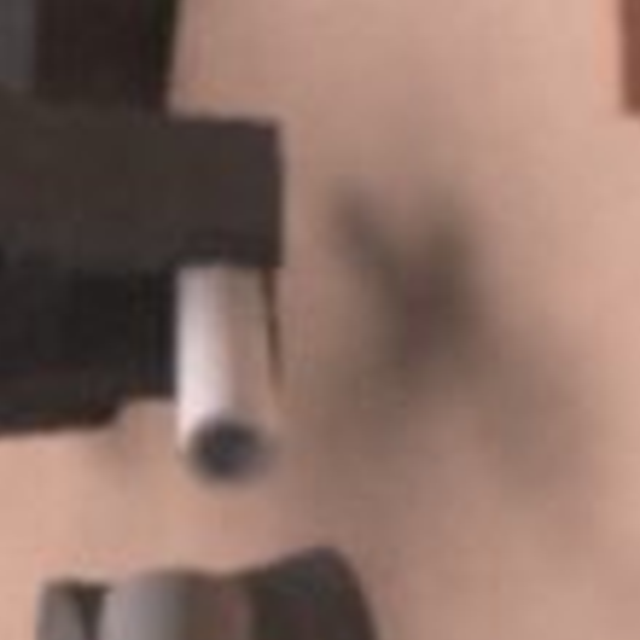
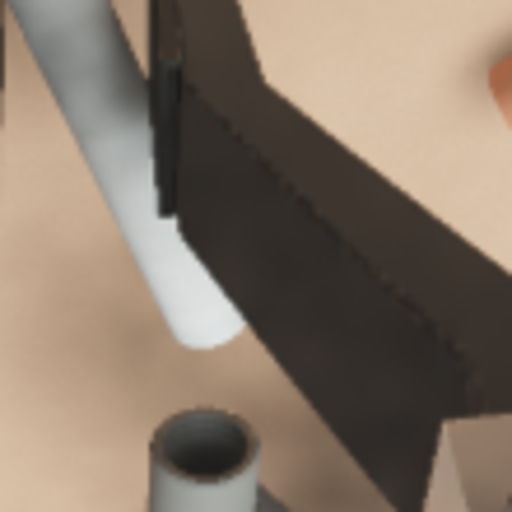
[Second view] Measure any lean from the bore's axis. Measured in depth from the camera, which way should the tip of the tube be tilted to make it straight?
Toward the camera
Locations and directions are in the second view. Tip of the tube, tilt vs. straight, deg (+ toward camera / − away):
-3°
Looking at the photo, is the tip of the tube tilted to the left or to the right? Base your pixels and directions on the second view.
To the right.
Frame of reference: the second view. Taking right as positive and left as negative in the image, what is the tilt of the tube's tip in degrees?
20°
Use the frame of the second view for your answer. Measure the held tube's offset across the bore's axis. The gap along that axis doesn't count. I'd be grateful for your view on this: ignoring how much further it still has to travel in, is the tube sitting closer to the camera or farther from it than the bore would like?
farther
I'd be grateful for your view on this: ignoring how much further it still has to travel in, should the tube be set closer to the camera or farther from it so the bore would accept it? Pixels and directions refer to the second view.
closer
